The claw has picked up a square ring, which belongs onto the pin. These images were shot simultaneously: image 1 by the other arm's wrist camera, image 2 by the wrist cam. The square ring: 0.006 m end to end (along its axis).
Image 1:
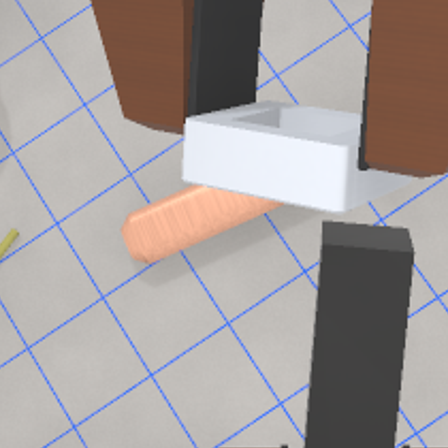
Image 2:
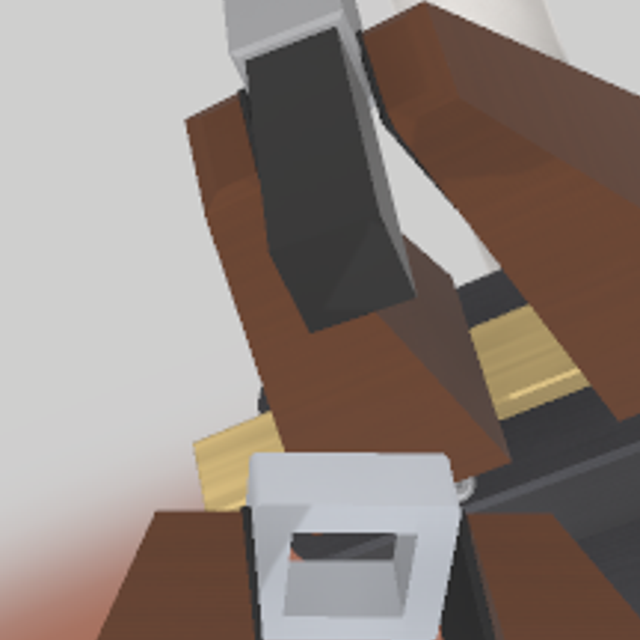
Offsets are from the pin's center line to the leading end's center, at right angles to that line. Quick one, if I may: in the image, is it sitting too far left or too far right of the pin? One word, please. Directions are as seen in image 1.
left
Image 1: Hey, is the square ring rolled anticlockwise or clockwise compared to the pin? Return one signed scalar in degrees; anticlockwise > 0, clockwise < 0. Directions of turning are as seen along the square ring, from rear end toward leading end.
-25
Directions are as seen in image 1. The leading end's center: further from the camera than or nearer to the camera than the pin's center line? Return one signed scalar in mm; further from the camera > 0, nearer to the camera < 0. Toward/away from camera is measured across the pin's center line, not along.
-18.2
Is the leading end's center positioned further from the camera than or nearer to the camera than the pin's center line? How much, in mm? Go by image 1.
18.2 mm nearer
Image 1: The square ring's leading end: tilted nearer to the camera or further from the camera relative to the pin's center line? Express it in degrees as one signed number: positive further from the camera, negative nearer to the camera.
0
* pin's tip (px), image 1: (366, 235)
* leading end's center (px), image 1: (298, 182)
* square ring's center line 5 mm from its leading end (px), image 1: (302, 132)
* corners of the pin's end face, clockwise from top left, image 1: (322, 220), (408, 228), (414, 252), (322, 243)
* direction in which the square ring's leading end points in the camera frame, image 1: [-0.05, 0.98, 0.19]
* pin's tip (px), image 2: (343, 275)
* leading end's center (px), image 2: (340, 520)
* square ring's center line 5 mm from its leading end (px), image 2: (347, 565)
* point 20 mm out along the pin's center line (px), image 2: (375, 443)
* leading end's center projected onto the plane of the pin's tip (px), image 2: (328, 440)
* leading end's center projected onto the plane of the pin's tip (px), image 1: (291, 277)
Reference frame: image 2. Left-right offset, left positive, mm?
3.9 mm
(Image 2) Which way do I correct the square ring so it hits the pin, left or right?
right
